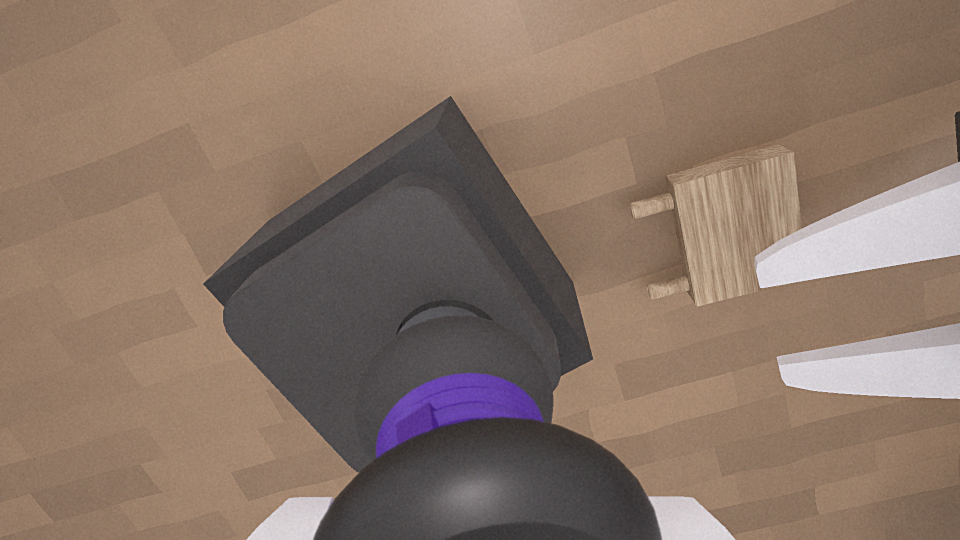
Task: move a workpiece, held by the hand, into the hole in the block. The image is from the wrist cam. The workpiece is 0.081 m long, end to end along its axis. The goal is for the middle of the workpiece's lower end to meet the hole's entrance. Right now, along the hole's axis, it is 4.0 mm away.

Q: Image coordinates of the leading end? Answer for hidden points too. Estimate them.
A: x=443, y=349
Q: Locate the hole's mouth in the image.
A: x=449, y=348
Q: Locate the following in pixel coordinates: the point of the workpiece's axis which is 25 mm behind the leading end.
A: x=454, y=405
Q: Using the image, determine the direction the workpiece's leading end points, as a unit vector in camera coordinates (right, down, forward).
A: [-0.16, -0.40, 0.90]
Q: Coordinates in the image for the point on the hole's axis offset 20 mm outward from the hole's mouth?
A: x=443, y=391
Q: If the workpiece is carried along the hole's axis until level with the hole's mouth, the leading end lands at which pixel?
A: x=444, y=342
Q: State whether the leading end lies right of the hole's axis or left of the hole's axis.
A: left
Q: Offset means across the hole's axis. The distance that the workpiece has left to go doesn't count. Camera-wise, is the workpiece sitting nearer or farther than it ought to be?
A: nearer
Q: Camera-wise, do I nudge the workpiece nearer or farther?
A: farther
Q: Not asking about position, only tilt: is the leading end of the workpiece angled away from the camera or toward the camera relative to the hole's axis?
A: away
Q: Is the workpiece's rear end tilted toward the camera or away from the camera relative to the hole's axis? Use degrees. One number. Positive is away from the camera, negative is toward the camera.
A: -2
